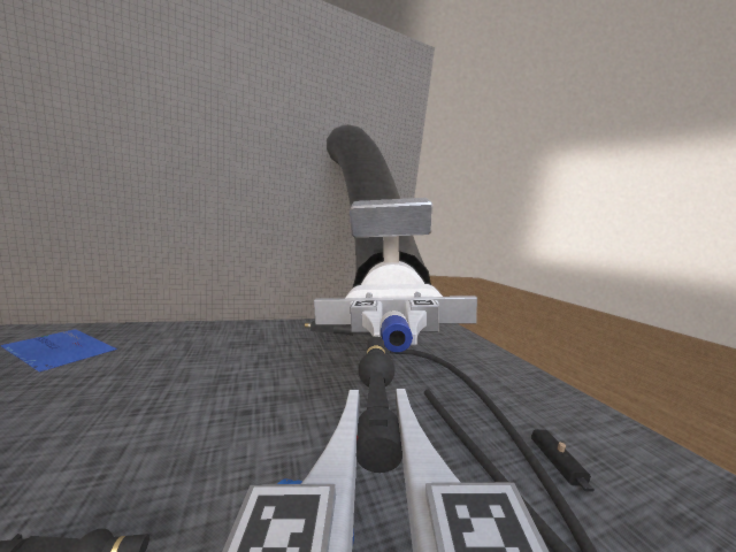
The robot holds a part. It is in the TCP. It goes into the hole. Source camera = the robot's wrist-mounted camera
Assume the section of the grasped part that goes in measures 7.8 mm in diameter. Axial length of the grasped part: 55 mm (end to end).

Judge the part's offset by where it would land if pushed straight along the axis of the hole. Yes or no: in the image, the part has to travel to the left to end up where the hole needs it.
No
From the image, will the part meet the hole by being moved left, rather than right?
No
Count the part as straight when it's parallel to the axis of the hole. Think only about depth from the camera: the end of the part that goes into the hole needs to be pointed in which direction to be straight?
Away from the camera
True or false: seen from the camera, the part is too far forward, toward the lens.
True
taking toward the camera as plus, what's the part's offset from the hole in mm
+2.1 mm
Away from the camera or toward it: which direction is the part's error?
Toward the camera.
